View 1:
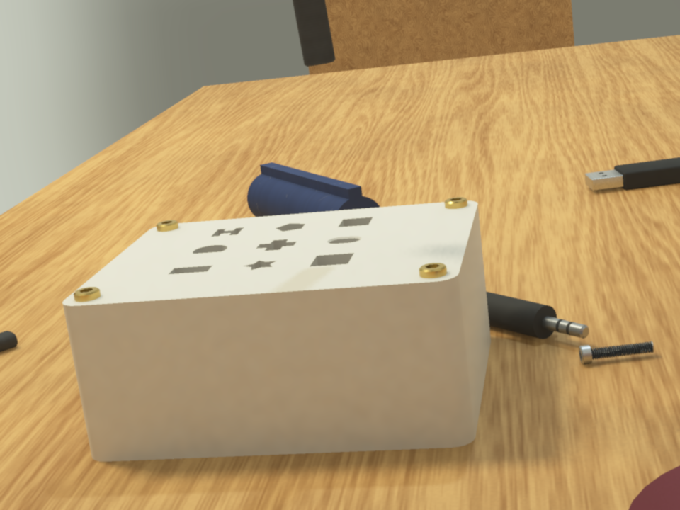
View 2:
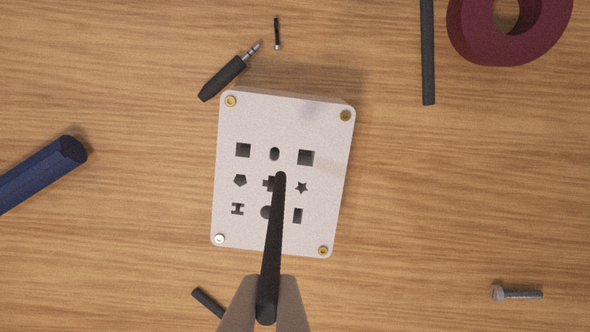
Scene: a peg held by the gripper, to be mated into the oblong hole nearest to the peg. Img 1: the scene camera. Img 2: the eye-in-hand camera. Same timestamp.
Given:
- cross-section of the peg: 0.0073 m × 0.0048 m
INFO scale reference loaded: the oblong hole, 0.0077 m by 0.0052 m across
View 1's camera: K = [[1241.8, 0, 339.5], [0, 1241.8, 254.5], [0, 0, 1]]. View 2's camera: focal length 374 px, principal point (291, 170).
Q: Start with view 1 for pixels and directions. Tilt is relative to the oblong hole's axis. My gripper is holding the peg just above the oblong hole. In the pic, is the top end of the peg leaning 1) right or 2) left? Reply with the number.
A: 2
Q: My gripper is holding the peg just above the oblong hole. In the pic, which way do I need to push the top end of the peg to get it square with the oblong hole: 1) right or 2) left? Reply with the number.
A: 1
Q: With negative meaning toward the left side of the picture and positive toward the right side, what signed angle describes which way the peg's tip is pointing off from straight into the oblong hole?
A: +3°
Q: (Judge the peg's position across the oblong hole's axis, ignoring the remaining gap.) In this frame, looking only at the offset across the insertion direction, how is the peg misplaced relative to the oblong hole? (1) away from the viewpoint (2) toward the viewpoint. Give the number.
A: 2
